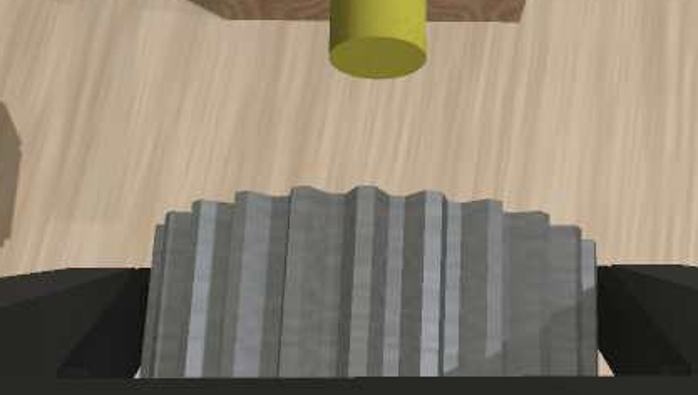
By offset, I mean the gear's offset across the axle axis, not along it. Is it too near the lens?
Yes
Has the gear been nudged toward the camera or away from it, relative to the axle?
Toward it
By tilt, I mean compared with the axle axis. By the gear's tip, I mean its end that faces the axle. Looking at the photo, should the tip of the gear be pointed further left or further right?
It should be pointed further left.
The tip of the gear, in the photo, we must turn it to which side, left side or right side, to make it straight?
left
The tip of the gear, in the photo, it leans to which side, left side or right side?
right
